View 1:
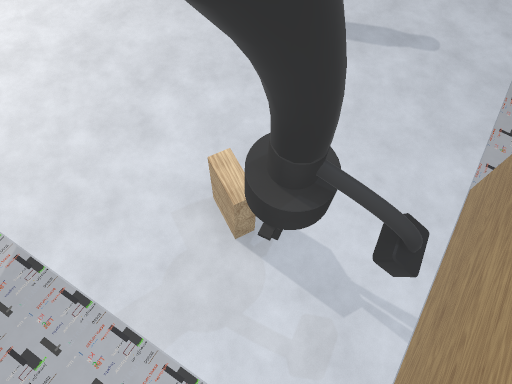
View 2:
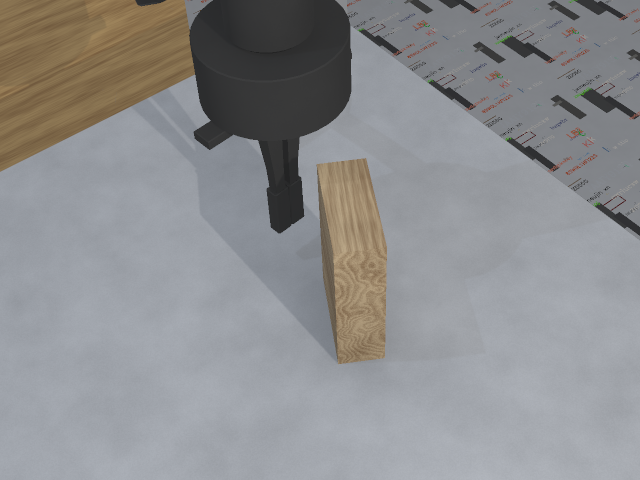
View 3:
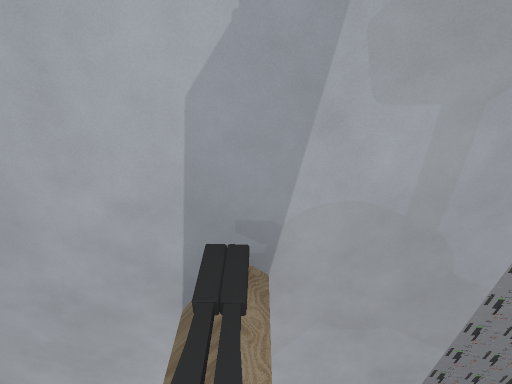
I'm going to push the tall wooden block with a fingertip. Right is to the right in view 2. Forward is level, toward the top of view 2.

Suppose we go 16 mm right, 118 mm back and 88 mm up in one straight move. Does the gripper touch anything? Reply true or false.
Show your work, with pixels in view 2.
Path of the gripper's tip: [287, 221] to [305, 282]
Height above the table: 28 mm to 116 mm
Nothing is in the way.
Answer: false
